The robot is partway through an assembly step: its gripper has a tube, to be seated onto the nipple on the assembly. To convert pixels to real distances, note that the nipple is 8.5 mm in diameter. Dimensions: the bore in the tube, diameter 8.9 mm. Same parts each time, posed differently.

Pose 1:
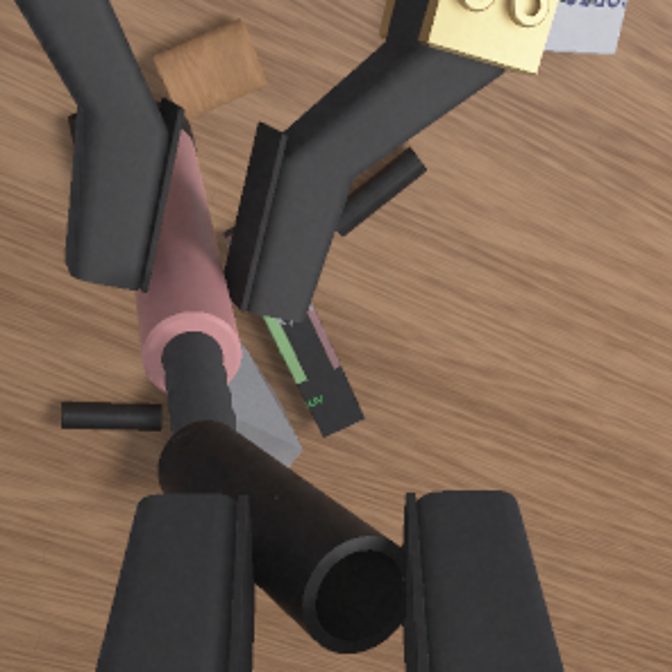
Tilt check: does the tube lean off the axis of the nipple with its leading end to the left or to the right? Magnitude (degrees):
17.3 deg left
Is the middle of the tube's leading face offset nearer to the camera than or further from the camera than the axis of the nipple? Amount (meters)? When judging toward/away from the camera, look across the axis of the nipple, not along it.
0.0013 m nearer
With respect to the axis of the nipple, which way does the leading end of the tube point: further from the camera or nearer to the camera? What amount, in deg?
15.3 deg further
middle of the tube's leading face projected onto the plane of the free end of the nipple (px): (198, 438)
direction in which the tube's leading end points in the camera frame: [-0.43, -0.33, 0.84]

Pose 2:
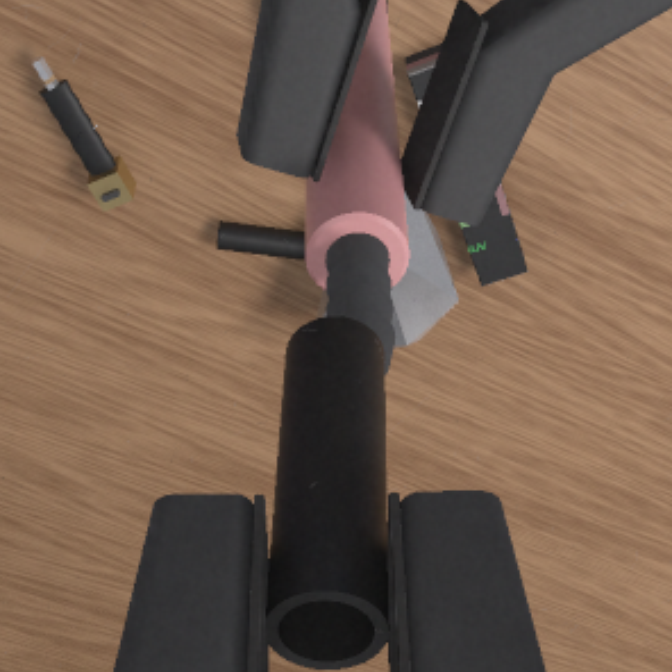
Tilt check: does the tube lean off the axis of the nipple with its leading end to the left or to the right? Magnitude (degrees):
1.8 deg right
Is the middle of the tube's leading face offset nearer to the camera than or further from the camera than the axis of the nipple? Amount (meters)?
0.0038 m nearer
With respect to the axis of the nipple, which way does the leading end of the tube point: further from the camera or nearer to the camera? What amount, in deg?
2.0 deg further
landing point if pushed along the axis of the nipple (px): (334, 341)
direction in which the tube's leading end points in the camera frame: [0.03, -0.72, 0.69]
